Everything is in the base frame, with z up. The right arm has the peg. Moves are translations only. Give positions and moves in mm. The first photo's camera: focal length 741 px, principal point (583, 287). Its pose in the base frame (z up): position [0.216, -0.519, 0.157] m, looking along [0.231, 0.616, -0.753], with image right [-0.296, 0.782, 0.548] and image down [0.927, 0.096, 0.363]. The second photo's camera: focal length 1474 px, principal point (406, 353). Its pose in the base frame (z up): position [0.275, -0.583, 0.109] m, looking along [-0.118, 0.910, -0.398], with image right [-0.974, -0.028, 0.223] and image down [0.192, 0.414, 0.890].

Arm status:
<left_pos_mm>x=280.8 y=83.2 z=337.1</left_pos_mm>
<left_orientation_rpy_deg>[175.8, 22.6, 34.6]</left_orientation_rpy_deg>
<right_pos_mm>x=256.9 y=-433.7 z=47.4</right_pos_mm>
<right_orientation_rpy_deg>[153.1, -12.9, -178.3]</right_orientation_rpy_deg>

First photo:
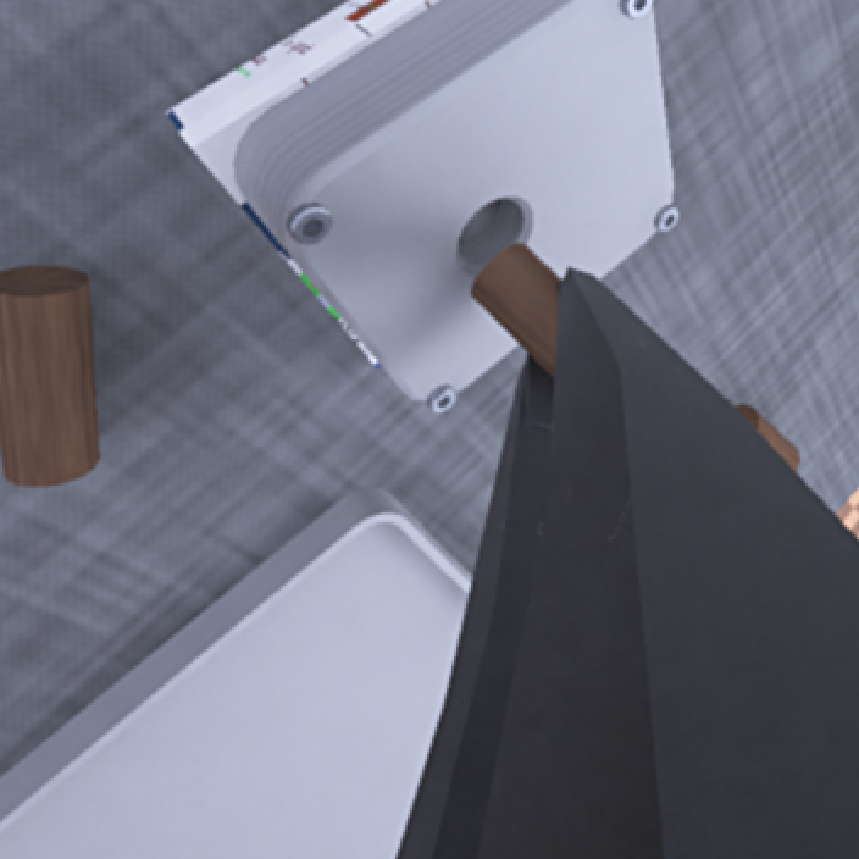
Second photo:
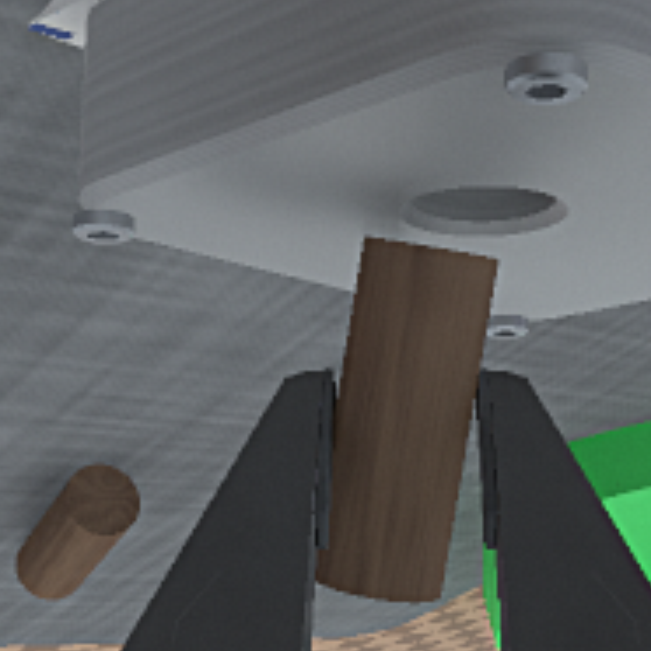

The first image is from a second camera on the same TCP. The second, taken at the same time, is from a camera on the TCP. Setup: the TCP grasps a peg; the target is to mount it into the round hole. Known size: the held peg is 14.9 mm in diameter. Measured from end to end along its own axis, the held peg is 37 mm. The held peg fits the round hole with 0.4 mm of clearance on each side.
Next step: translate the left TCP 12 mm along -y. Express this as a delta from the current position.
x=0.0 y=-12.0 z=0.0
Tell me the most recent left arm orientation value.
[175.8, 22.6, 34.6]
